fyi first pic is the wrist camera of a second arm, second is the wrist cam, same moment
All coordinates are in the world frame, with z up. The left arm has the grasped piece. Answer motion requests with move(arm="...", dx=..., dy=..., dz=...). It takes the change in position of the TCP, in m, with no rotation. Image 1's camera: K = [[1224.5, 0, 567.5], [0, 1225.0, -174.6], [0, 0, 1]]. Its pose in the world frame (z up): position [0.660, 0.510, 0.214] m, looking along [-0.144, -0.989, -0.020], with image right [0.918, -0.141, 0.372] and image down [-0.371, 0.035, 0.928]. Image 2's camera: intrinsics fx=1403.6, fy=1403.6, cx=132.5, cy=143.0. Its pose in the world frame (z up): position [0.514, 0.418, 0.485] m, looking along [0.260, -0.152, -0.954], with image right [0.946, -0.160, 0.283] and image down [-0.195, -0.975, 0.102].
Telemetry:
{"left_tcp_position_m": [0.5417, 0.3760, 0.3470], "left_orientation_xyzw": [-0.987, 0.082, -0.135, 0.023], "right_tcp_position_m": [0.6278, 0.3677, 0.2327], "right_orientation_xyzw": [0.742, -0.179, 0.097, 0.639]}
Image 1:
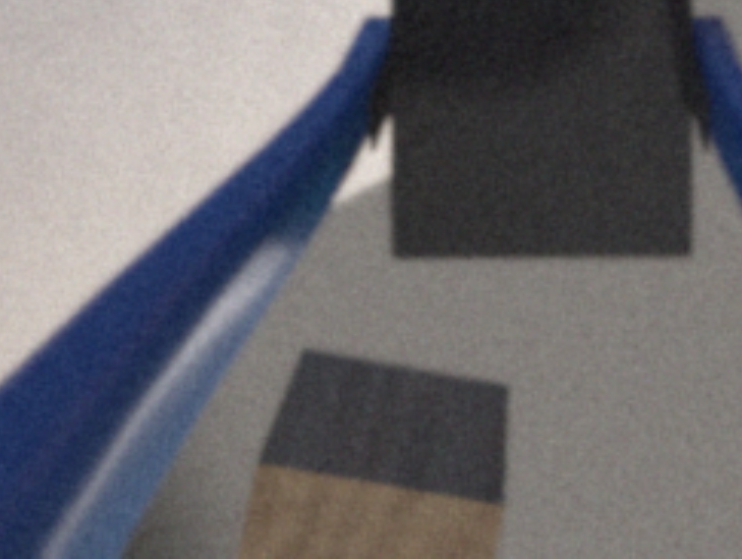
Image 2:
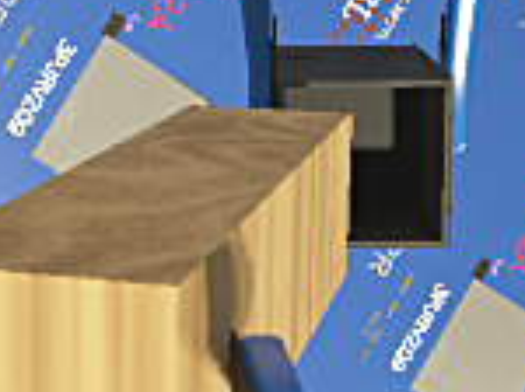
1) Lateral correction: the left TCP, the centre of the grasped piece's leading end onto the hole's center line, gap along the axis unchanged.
move(arm="left", dx=0.0161, dy=-0.0030, dz=0.0065)
